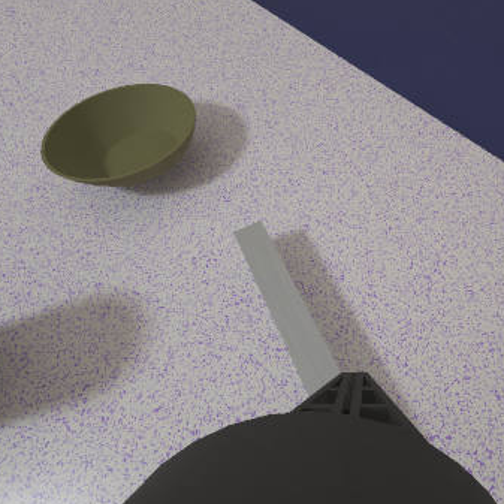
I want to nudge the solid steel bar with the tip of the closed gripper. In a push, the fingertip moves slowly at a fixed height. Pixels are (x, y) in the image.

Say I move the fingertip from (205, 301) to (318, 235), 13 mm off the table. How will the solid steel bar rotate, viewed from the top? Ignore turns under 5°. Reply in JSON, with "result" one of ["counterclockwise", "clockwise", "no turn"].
{"result": "clockwise"}
